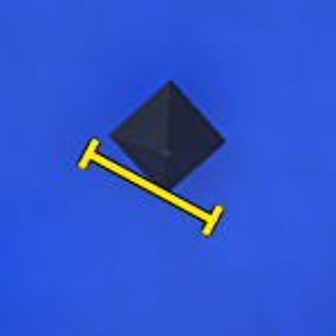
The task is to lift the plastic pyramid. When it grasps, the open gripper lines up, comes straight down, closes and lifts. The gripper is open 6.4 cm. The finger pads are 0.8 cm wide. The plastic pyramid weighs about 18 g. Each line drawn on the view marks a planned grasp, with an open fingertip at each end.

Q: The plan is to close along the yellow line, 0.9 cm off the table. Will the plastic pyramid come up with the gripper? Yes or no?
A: No
